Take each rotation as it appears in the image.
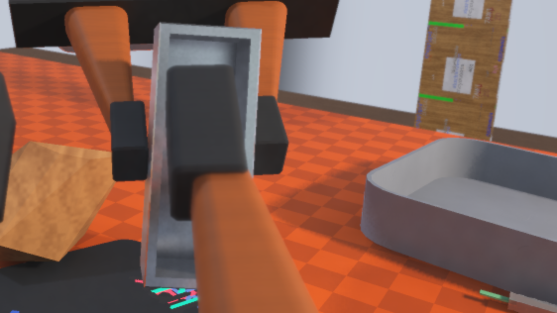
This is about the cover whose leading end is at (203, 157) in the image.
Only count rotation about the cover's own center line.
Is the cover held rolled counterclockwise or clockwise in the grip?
Clockwise
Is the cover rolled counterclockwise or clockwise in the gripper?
Clockwise
